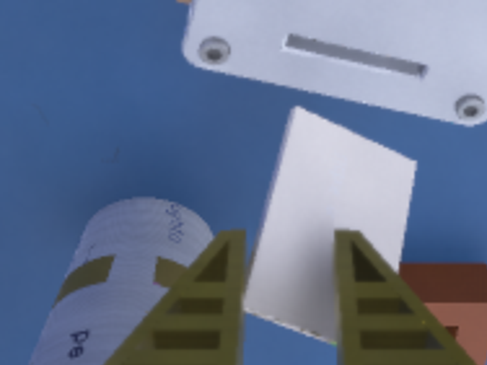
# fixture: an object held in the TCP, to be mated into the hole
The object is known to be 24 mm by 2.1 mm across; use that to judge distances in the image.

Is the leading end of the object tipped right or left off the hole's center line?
Right
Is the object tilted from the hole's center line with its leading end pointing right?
Yes
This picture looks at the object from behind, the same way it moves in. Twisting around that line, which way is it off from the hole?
Clockwise.
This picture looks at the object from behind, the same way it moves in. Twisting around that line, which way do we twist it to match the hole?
Counterclockwise.
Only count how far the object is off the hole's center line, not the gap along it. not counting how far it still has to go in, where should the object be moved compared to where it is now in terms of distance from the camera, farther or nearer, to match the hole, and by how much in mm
nearer, 8.6 mm
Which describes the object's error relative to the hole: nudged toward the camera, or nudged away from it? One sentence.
It's nudged away from the camera.
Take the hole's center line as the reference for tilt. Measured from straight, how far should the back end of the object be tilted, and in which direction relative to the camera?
19°, toward the camera
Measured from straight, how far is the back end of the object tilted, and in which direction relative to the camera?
19°, away from the camera
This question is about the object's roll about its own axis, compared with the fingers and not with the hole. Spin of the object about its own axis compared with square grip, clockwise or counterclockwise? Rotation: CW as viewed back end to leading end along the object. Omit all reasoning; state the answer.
Clockwise
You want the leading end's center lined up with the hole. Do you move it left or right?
Right
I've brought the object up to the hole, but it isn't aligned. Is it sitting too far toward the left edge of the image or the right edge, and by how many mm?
The left edge, 1.1 mm
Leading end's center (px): (355, 135)
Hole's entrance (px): (355, 58)
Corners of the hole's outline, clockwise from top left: (288, 36), (426, 67), (420, 79), (284, 48)
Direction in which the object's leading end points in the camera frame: [0.25, -0.80, 0.54]
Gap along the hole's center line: 9.9 mm
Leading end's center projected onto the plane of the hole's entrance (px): (352, 94)
